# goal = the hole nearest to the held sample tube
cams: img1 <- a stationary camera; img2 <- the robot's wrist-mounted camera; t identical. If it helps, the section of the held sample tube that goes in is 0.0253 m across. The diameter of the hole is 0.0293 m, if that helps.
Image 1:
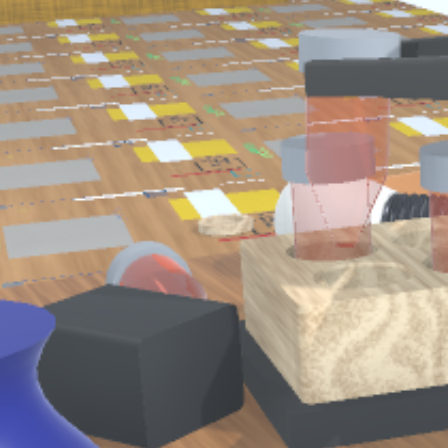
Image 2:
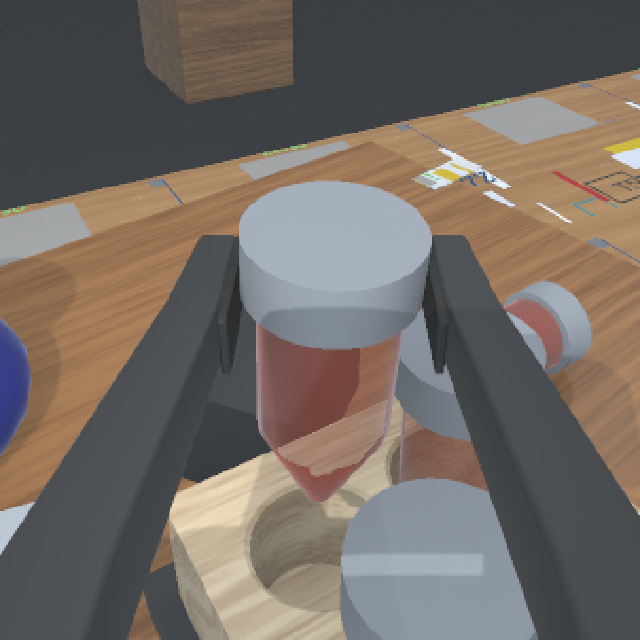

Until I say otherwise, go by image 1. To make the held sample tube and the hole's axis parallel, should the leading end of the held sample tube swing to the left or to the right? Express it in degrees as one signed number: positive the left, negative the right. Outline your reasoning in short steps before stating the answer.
Leading end at [345, 245]
50 mm back along its center line: [348, 83]
If it were straight, that would be at [336, 83]
The difference has a component of 12.6 px to the right
At about 3.33 px/mm, that's 12.6 / 3.33 = 3.8 mm
Its top leans asin(3.8 / 50) = 4° that way, so its leading end points to the left
=> -4
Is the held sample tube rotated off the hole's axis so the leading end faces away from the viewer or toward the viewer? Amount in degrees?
1° toward
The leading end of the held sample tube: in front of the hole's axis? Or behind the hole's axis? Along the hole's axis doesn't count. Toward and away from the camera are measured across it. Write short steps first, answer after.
Image 1: leading end at [345, 245], hole at [363, 274]
Image 2: leading end at [318, 488], hole at [320, 539]
Let g be the gap along the axis, d the offset away from image 1's camera, and s the offset to the right in image 1
s ≈ -4.9 mm
In image 1 it looks 9.3 mm out along the axis: 0.97 g + 0.26 d = 9.3
In image 2 it looks -0.3 mm across the axis (right is positive): 0.96 d + 0.28 s = -0.3
Solving: g = 9.3 mm, d = 1.1 mm
=> Behind
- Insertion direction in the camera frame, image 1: [0.05, 0.97, 0.23]
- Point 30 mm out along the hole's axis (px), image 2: [320, 435]
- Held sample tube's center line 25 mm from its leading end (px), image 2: [324, 405]
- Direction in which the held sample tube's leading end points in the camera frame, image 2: [-0.05, 0.83, 0.56]
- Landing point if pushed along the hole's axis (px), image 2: [318, 518]
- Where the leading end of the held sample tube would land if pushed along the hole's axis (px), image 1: [347, 274]
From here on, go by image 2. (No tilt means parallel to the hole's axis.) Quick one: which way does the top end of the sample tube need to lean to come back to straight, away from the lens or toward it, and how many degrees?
Away from the lens, 4°
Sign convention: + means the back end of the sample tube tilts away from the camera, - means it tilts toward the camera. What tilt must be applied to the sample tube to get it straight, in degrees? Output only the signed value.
+4
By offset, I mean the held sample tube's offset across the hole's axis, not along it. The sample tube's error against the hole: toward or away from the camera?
Away
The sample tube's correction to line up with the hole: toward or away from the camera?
Toward
